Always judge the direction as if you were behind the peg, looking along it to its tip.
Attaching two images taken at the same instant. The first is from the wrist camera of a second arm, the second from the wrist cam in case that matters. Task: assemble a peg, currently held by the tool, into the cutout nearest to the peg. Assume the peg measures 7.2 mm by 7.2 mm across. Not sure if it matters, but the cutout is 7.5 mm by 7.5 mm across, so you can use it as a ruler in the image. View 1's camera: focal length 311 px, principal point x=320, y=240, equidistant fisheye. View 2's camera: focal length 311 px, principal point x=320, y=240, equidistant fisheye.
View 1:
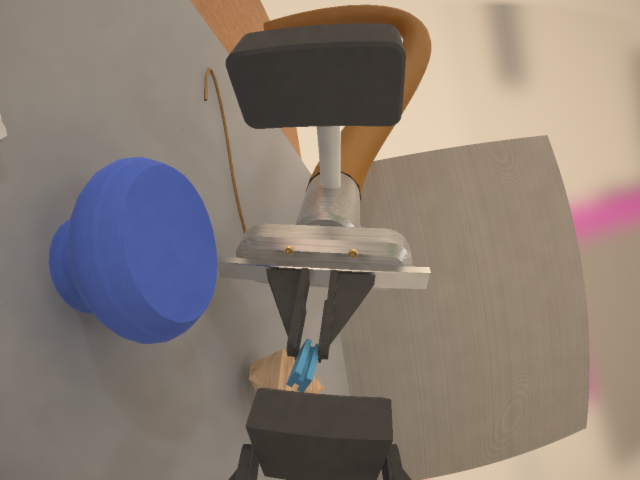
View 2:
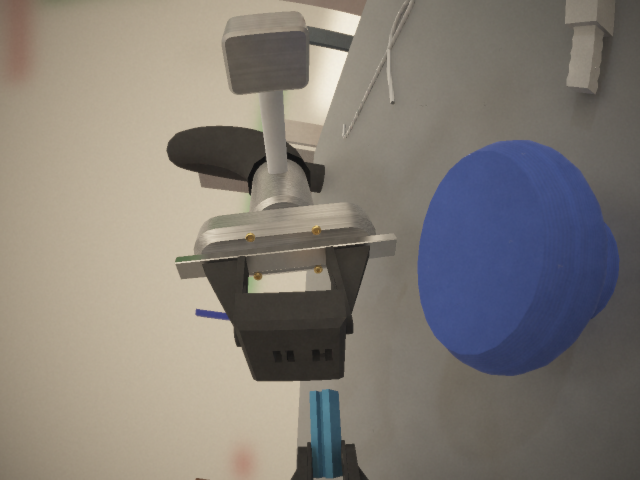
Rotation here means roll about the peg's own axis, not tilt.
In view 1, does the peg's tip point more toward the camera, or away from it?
Toward
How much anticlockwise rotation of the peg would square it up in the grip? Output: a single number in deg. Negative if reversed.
-28.7
